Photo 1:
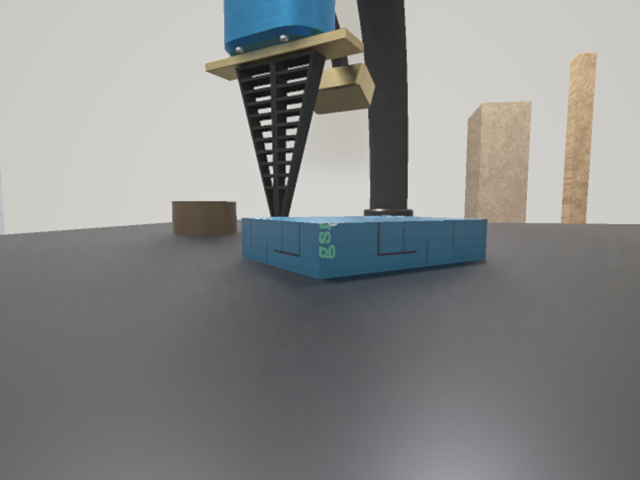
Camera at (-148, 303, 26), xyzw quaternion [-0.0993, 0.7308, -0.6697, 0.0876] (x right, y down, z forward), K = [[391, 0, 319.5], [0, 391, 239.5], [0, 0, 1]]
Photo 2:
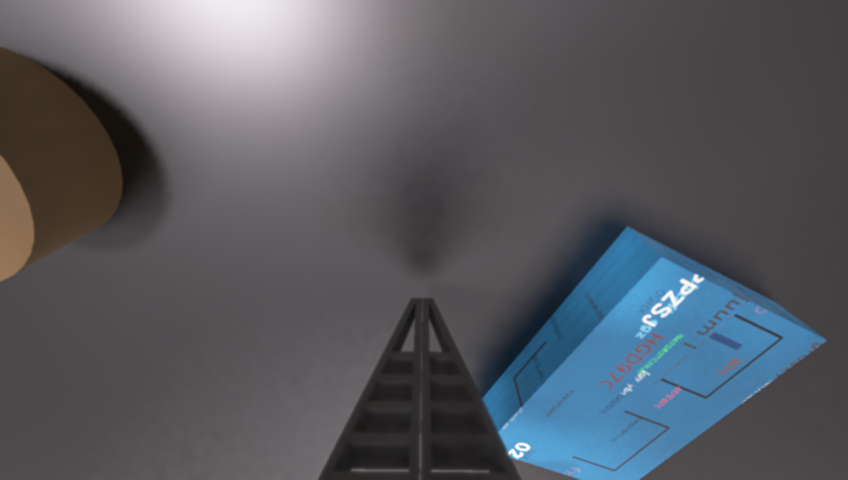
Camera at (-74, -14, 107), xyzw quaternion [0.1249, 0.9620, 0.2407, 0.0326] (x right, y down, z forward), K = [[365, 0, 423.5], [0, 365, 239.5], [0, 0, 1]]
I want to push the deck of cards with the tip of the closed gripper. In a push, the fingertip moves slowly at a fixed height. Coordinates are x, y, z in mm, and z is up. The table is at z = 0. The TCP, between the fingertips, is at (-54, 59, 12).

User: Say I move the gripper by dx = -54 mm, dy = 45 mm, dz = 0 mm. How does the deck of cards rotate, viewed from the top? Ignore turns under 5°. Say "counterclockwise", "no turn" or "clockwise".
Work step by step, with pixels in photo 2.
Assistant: The push goes from (422, 305) to (597, 370).
In photo 2, it goes mostly right.
The center of mass is at (624, 377). Projected to the push's height, it's at (627, 383).
The push's line passes through the center of mass.
Pushing right, through the center of mass, slides it with almost no turn.
Answer: no turn
